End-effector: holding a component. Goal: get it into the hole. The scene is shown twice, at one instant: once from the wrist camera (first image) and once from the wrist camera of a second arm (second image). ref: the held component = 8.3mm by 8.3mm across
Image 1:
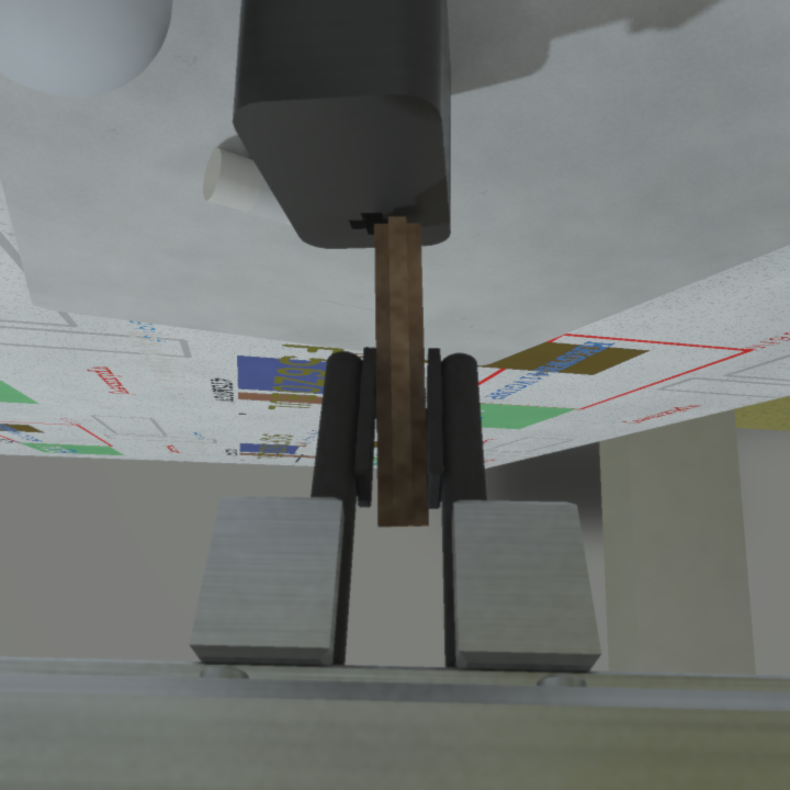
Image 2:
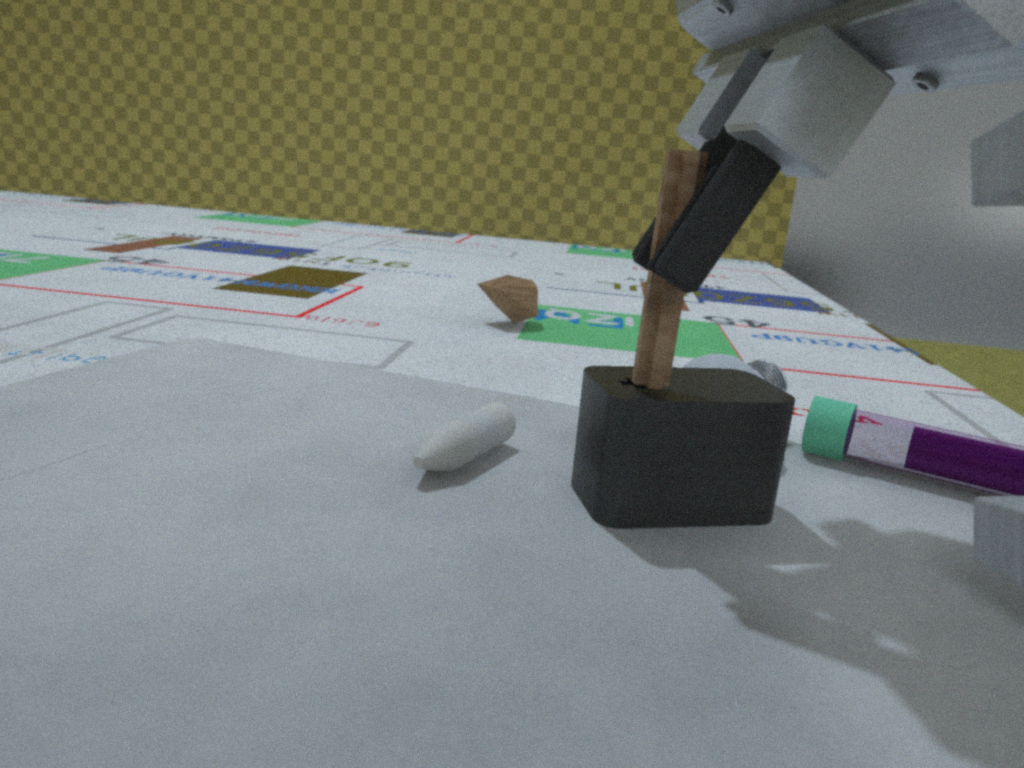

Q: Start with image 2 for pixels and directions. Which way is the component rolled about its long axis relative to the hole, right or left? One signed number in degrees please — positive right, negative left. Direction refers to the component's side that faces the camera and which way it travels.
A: -6
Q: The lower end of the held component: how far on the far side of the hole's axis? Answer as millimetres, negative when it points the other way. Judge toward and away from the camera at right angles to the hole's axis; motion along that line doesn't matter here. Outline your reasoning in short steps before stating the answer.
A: Image 2: tip at (650, 383), hole at (637, 383)
Image 1: tip at (397, 227), hole at (374, 224)
Let g be the gap along the axis, d the offset away from image 2's camera, and s the offset to the right in image 2
s ≈ 2.9 mm
In image 2 it looks 0.4 mm out along the axis: 0.96 g + 0.27 d = 0.4
In image 1 it looks 4.1 mm across the axis (right is positive): -0.97 d + 0.25 s = 4.1
Solving: g = 1.4 mm, d = -3.5 mm
=> -3.5
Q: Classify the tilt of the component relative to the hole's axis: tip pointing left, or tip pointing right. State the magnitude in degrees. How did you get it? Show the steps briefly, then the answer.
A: Tip at (650, 383)
50 mm back along its center line: (685, 163)
If it were straight, that would be at (680, 163)
The difference has a component of 4.7 px right
At about 4.7 px/mm, that's 4.7 / 4.7 = 1.0 mm
Its rear end leans asin(1.0 / 50) = 1° that way, so its tip points left
=> left, 1°
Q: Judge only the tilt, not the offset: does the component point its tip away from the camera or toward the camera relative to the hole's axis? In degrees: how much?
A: away, 2°
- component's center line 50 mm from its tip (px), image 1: (403, 509)
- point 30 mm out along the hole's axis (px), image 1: (370, 384)
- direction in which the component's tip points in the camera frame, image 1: [-0.02, -0.98, 0.21]
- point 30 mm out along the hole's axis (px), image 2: (654, 259)
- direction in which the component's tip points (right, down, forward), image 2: [-0.09, 0.94, 0.31]
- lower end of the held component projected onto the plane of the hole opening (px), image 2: (649, 388)
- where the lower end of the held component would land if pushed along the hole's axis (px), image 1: (397, 220)
